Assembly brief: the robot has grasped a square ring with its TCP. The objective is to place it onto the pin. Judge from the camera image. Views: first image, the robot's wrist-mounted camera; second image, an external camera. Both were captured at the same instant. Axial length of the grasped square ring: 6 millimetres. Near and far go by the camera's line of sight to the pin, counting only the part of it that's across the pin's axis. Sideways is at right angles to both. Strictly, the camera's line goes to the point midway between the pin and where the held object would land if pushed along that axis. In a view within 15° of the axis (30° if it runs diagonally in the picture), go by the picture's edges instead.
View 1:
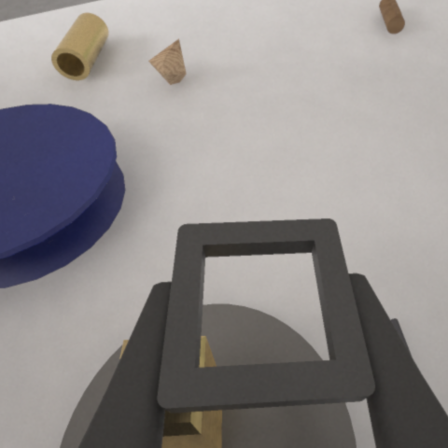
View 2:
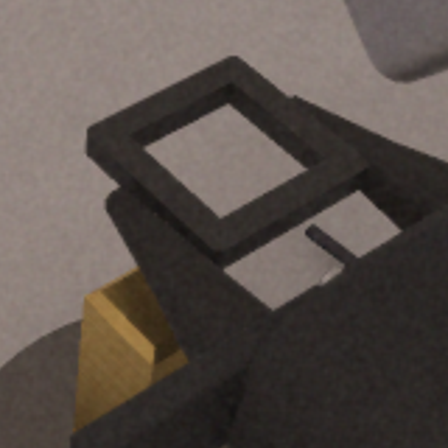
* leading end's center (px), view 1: (261, 306)
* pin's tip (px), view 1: (157, 381)
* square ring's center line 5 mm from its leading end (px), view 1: (262, 297)
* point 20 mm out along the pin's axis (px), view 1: (131, 355)
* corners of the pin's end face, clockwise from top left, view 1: (127, 345), (195, 342), (190, 422), (112, 426)
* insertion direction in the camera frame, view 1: [-0.01, 0.64, 0.77]
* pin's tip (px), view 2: (160, 299)
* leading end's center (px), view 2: (223, 168)
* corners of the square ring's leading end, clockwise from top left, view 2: (81, 151), (230, 75), (366, 186), (213, 276)
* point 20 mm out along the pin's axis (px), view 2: (171, 224)
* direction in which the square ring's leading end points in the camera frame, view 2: [-0.04, 0.68, 0.73]
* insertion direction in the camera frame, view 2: [-0.04, 0.68, 0.73]
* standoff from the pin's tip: 11 mm
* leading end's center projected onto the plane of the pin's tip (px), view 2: (216, 208)
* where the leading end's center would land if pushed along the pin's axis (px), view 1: (261, 324)
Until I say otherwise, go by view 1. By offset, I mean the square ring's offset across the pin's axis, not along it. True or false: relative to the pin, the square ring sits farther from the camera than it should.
True
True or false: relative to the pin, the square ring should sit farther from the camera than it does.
False
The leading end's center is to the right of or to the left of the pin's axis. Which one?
right
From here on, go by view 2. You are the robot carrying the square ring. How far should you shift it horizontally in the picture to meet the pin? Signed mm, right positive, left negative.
-8 mm
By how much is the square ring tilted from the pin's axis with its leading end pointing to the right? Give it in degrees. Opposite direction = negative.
0
